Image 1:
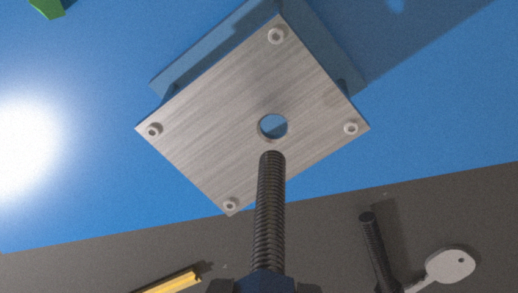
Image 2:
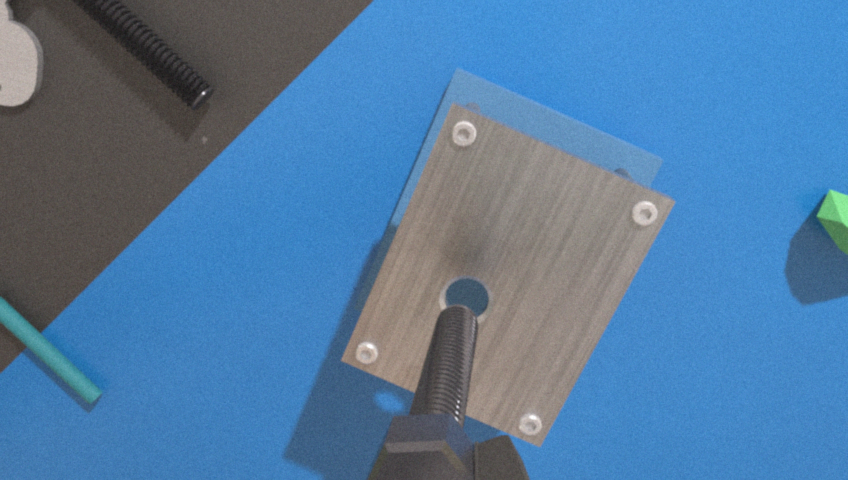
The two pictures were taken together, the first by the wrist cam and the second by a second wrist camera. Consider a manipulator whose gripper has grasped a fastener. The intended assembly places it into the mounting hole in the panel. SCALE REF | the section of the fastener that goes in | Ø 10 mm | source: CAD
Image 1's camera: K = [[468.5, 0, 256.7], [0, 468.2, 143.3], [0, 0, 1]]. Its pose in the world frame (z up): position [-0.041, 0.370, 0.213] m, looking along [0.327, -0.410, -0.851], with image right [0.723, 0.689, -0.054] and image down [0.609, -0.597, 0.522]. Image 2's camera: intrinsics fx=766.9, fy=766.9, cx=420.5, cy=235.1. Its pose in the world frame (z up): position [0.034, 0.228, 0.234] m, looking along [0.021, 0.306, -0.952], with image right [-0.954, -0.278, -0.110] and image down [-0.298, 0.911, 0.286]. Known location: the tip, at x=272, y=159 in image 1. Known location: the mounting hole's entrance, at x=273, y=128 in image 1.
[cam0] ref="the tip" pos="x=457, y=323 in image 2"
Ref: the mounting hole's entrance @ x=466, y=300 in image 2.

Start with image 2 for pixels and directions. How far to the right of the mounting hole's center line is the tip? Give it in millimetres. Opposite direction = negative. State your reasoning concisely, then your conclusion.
Tip at x=457, y=323, mounting hole at x=466, y=300
Gap along the axis ≈ 19.4 mm
Pushed straight in, it lands at x=462, y=293
Its miss has a component of 5.0 px to the left
Scale that way ≈ 3.89 px/mm
Offset = 5.0 / 3.89 = 1.3 mm
Answer: -1.3
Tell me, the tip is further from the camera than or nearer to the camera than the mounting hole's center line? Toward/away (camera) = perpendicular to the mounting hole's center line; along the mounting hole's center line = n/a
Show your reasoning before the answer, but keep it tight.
Image 2: tip at x=457, y=323, mounting hole at x=466, y=300
Image 1: tip at x=272, y=159, mounting hole at x=273, y=128
Let g be the gap along the axis, d the offset away from image 2's camera, and s the offset to the right in image 2
s ≈ -1.3 mm
In image 2 it looks 5.5 mm out along the axis: 0.37 g + 0.93 d + 0.01 s = 5.5
In image 1 it looks 11.5 mm out along the axis: 0.49 g - 0.73 d - 0.48 s = 11.5
Solving: g = 19.5 mm, d = -1.8 mm
Answer: nearer
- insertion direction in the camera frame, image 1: [0.05, -0.52, 0.85]
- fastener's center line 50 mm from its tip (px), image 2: x=434, y=429
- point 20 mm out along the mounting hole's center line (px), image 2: x=461, y=332
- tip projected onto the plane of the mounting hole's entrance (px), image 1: x=273, y=133
